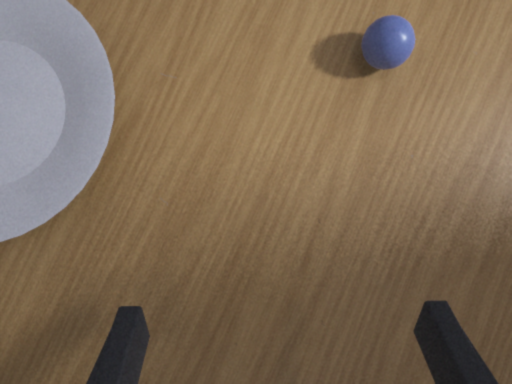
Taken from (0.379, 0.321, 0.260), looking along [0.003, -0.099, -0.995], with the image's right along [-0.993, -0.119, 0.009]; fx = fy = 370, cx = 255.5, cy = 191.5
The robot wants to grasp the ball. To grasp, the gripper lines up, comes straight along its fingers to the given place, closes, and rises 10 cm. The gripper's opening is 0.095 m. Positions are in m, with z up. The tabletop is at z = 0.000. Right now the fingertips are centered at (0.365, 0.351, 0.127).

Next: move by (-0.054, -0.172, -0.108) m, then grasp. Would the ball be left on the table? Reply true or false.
false
